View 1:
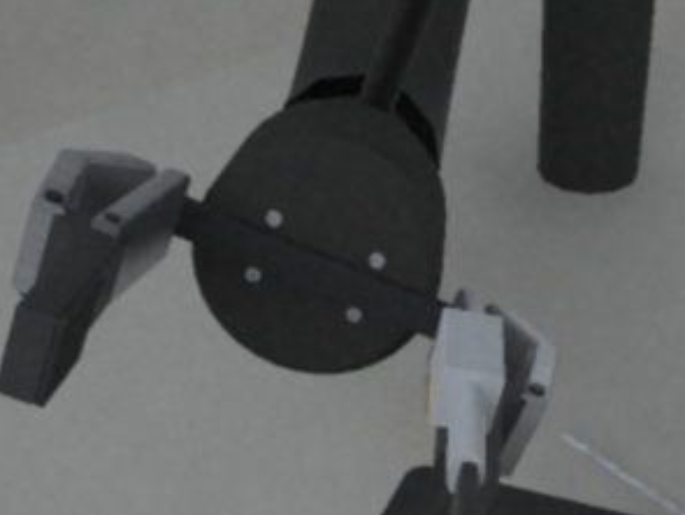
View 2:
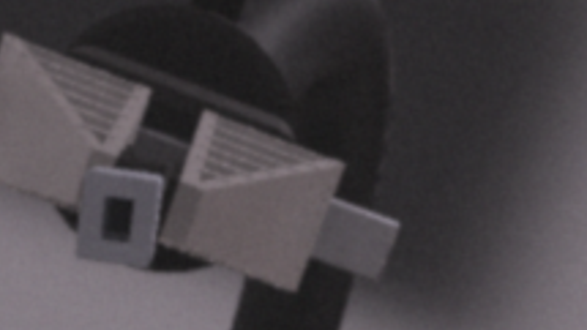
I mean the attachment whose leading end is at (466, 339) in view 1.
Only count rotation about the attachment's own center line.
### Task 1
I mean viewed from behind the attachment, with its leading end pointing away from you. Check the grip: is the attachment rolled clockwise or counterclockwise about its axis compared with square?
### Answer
Clockwise

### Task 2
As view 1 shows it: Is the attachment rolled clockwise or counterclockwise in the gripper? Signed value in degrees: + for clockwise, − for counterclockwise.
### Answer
12.0

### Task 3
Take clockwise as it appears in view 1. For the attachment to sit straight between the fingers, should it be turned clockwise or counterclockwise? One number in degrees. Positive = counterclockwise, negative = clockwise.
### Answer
12.0
